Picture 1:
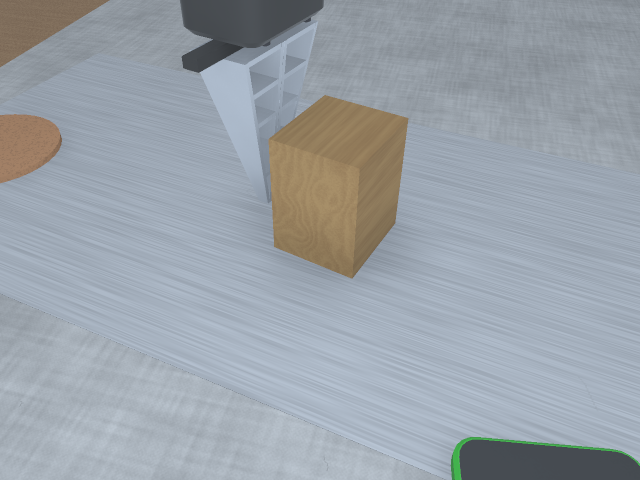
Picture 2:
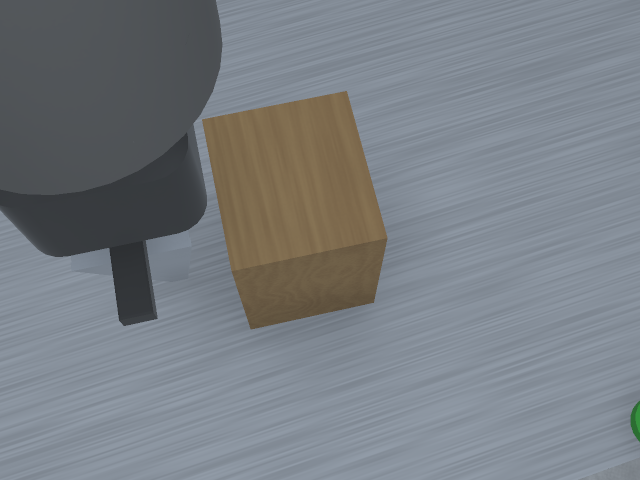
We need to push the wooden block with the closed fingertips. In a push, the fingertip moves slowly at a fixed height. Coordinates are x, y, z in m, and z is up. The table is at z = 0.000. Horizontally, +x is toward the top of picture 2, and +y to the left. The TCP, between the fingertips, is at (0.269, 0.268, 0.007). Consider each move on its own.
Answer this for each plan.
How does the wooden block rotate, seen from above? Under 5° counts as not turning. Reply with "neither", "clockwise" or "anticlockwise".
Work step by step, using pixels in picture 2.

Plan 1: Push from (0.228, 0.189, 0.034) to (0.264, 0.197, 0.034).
Center of mass: (295, 218)
Path: (397, 363) to (369, 258)
Looking along the push, its line passes 0.022 m right of the center of mass.
Pushing on the right turns it counterclockwise.
Answer: anticlockwise

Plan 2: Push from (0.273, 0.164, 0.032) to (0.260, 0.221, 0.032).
Center of mass: (295, 218)
Path: (463, 235) to (300, 270)
Looking along the push, its line passes 0.019 m left of the center of mass.
Pushing on the left turns it clockwise.
Answer: clockwise

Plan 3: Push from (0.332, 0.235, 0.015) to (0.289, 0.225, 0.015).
Center of mass: (295, 218)
Path: (267, 113) to (290, 211)
The line of the push goes through the center of mass.
That leaves almost no lever to turn it.
Answer: neither

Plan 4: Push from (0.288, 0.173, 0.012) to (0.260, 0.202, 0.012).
Center of mass: (295, 218)
Path: (429, 217) to (352, 288)
Looking along the push, its line passes 0.028 m left of the center of mass.
Pushing on the left turns it clockwise.
Answer: clockwise
